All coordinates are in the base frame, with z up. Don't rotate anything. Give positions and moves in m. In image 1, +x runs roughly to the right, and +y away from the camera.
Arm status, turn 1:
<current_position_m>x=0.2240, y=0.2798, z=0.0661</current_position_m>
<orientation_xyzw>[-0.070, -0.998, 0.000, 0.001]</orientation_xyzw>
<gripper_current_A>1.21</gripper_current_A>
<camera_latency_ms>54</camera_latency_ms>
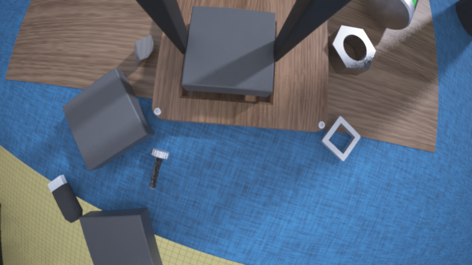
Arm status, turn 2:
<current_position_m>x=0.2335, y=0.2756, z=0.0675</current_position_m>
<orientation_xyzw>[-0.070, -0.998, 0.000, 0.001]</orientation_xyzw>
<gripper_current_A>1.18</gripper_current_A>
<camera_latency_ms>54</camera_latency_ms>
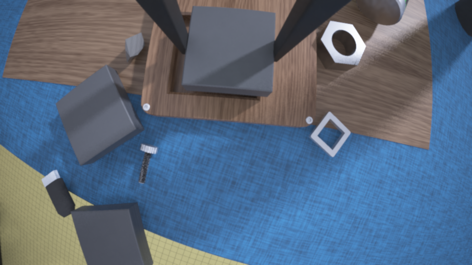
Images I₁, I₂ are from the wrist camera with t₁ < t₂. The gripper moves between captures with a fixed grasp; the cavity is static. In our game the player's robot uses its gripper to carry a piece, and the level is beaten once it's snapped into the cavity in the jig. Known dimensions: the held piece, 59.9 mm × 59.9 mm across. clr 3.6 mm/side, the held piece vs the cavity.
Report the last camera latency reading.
54 ms
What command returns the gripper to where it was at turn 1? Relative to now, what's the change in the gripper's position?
x=-0.0095, y=0.0042, z=-0.0014
